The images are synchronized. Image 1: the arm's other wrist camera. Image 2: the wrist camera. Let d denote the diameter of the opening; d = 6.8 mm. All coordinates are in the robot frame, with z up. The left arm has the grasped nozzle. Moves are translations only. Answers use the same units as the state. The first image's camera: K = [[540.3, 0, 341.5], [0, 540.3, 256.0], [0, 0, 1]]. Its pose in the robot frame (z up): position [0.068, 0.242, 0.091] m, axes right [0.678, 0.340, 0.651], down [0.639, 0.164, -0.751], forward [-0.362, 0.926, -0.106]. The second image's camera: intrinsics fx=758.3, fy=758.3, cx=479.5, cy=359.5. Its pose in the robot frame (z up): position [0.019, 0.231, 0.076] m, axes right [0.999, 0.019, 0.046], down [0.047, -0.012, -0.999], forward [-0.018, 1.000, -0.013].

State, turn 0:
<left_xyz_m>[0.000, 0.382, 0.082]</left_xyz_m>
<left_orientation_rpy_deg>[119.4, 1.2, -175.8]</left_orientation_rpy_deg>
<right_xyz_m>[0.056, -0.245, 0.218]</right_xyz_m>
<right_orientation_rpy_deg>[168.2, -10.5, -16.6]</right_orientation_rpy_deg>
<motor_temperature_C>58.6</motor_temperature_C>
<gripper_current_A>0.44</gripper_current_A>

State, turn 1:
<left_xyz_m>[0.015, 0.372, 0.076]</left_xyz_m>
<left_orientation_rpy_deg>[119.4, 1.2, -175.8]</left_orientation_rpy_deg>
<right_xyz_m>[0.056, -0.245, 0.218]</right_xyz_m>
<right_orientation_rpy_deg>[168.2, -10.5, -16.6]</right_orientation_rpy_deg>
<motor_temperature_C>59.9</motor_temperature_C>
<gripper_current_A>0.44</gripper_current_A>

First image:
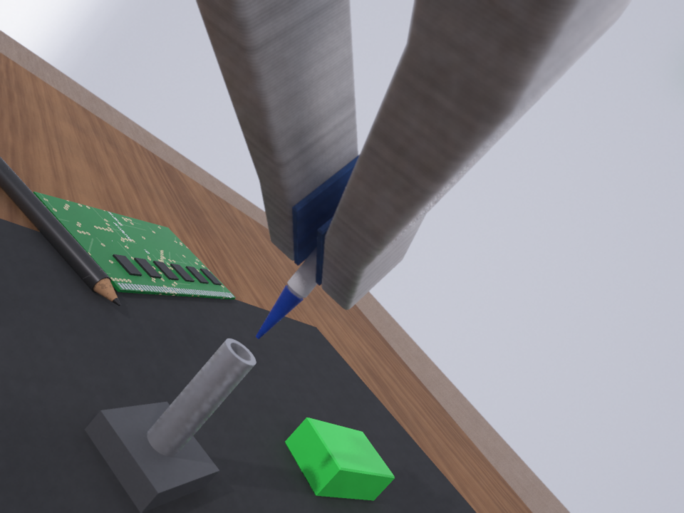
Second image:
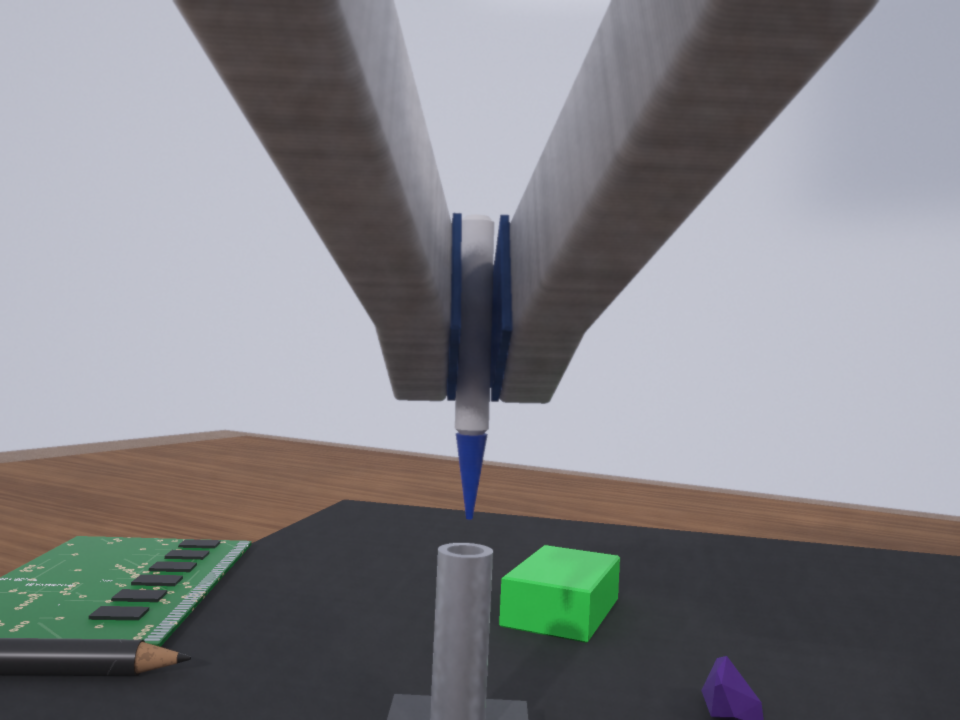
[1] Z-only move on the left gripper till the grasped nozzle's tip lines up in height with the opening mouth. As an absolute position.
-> [0.015, 0.372, 0.071]
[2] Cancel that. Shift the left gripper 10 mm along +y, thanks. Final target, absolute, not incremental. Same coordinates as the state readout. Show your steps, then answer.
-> Now at [0.015, 0.372, 0.076]
Move by [0.000, 0.010, 0.000]
x: 0.015 + 0.000 = 0.015
y: 0.372 + 0.010 = 0.382
z: 0.076 + 0.000 = 0.076
Answer: [0.015, 0.382, 0.076]
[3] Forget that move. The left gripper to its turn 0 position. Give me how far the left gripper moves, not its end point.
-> [-0.015, 0.010, 0.006]
